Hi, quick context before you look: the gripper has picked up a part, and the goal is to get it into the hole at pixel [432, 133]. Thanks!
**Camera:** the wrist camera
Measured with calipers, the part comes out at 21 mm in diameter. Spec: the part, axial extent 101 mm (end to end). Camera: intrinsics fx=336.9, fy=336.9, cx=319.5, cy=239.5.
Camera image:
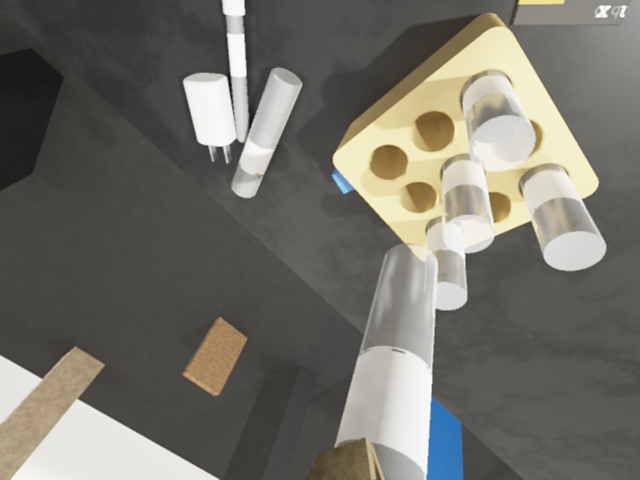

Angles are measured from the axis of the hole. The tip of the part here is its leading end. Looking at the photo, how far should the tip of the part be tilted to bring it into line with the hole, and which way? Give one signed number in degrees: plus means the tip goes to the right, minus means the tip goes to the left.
-1.7°

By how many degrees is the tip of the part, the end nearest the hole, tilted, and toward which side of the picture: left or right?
1.7° to the right

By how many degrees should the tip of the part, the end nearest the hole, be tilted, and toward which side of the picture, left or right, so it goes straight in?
1.7° to the left

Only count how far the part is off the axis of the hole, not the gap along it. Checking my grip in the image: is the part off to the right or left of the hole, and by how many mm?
Left, 4.7 mm

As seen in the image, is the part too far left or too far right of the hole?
Too far left

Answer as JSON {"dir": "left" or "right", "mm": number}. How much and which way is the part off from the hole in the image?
{"dir": "left", "mm": 4.7}

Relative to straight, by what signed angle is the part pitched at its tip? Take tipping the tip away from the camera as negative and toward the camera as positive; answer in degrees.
-4.6°

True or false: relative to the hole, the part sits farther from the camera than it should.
True
